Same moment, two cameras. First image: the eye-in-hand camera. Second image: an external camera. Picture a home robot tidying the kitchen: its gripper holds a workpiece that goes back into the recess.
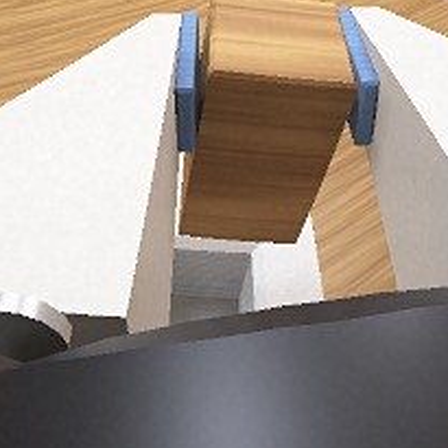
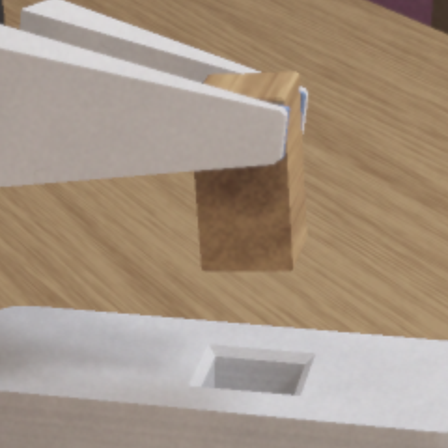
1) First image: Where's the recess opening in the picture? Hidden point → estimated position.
(204, 282)
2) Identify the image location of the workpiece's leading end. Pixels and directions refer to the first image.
(236, 197)
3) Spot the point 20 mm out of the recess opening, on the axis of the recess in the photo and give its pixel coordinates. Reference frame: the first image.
(217, 221)
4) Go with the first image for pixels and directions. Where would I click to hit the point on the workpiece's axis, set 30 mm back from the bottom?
(271, 69)
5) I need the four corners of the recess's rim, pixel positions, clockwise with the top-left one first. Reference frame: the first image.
(157, 241), (253, 247), (257, 325), (150, 319)
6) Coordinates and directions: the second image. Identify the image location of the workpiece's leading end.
(255, 255)
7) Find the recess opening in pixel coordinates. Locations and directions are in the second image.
(253, 369)
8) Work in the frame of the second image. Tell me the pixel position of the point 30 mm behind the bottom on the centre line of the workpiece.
(246, 117)
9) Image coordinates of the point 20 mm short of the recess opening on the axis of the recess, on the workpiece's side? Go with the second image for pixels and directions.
(256, 282)
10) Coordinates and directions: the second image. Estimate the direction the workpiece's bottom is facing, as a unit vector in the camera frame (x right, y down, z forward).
[0.10, 0.89, 0.45]
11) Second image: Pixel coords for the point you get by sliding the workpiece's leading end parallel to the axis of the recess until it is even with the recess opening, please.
(250, 373)
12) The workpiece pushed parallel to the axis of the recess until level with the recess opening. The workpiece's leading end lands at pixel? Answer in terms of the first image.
(217, 284)
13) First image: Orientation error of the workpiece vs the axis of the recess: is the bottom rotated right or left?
Left
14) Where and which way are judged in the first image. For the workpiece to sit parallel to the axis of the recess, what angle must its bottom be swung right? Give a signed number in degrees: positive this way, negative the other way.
2
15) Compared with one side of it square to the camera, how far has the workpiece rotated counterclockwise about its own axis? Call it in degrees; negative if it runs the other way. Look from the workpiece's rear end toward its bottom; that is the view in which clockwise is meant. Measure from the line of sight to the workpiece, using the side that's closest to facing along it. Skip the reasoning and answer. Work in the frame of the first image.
13
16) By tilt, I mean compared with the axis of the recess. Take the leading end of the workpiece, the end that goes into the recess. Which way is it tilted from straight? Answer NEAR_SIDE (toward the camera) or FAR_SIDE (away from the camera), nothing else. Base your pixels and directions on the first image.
FAR_SIDE
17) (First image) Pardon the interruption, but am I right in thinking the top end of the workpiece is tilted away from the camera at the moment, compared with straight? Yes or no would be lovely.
No
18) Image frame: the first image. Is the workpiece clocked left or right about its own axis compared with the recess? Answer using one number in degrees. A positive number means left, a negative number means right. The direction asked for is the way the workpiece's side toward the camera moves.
1
